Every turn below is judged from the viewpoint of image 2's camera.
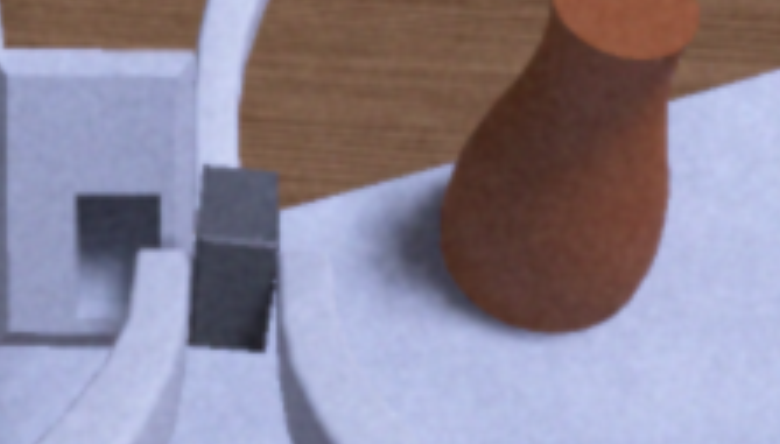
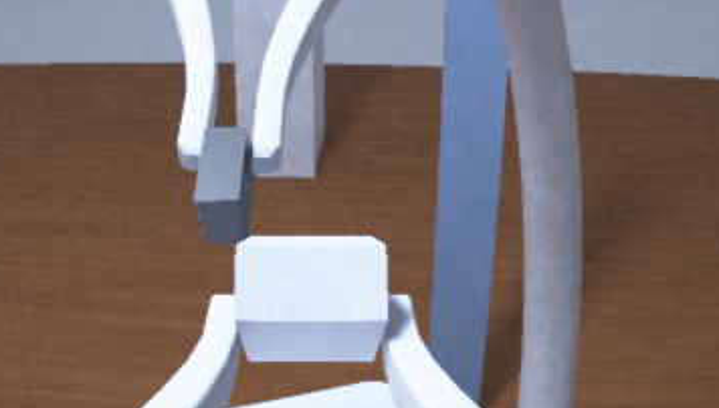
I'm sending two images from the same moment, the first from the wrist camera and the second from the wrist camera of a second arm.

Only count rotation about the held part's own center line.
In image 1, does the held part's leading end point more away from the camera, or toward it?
away
